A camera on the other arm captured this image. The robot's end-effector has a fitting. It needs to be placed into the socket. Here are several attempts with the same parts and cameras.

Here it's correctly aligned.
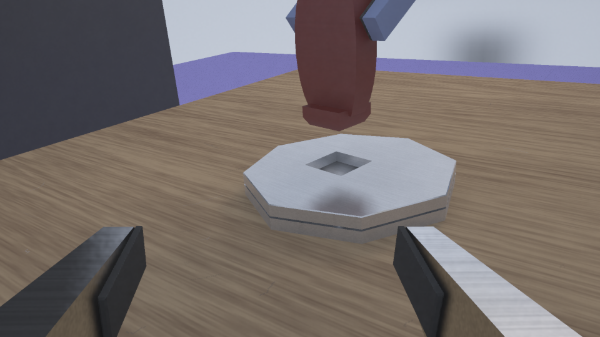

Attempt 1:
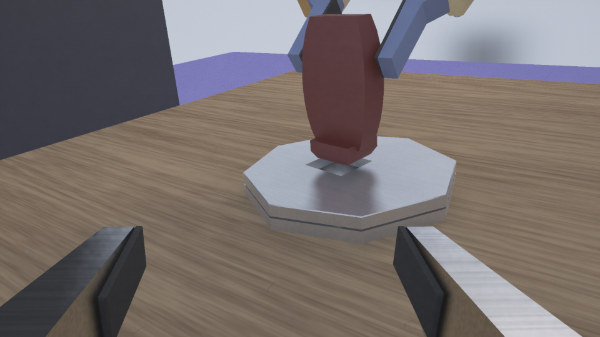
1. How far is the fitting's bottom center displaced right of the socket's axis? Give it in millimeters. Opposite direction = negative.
3.1
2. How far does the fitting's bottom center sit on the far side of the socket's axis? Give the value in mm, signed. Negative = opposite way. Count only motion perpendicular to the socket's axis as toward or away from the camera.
-2.1
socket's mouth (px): (338, 162)
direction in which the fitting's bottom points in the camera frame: [0.07, 0.92, 0.38]

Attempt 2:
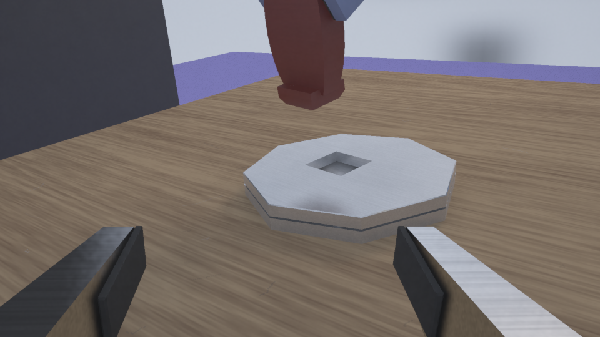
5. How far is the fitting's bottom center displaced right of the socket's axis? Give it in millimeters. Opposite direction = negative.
-12.0
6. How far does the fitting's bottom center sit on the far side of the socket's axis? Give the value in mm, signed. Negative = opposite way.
9.3
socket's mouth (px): (338, 162)
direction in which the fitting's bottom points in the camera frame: [0.13, 0.87, 0.47]

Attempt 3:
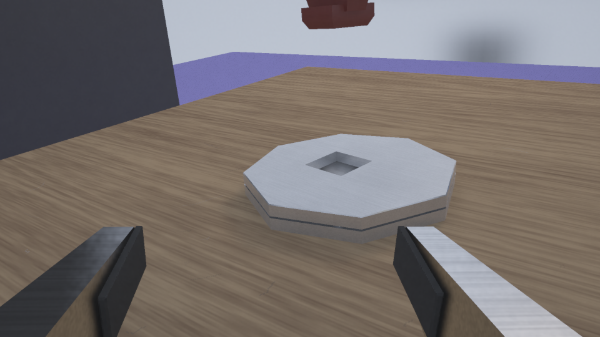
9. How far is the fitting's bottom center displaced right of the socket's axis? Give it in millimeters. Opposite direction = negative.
1.9
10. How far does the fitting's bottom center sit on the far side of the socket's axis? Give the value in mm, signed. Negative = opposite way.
2.2
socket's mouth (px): (338, 162)
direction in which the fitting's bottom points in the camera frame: [0.07, 0.94, 0.32]

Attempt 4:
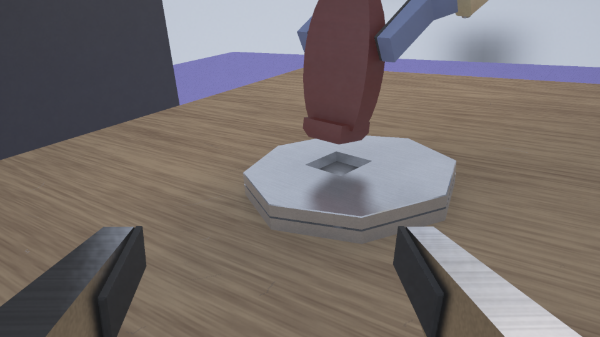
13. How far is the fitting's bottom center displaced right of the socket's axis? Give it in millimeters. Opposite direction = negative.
-1.3
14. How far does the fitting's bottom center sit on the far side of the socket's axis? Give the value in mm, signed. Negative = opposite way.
1.5
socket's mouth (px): (338, 162)
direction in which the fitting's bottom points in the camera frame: [-0.08, 0.96, 0.28]

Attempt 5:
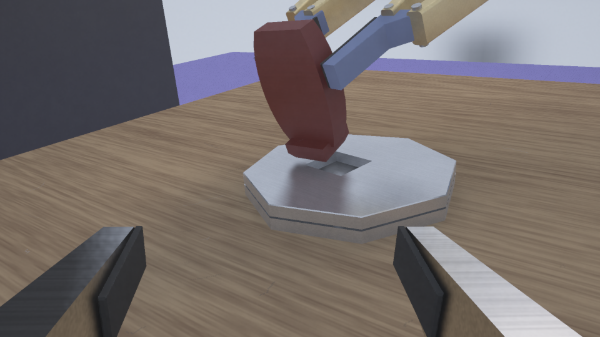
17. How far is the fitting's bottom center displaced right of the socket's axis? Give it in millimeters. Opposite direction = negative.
-9.1
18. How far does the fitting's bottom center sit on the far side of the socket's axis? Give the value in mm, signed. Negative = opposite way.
8.2
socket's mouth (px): (338, 162)
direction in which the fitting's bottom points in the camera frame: [0.27, 0.79, 0.55]

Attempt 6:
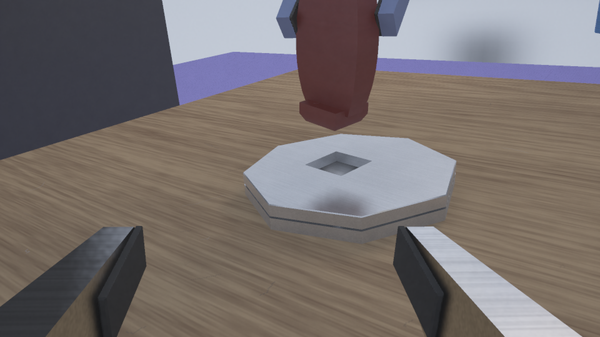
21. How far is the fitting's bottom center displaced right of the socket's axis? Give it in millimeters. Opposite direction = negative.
-1.9
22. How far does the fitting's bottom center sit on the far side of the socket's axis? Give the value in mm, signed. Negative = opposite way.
-0.3
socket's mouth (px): (338, 162)
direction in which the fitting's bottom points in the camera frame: [0.00, 0.89, 0.45]
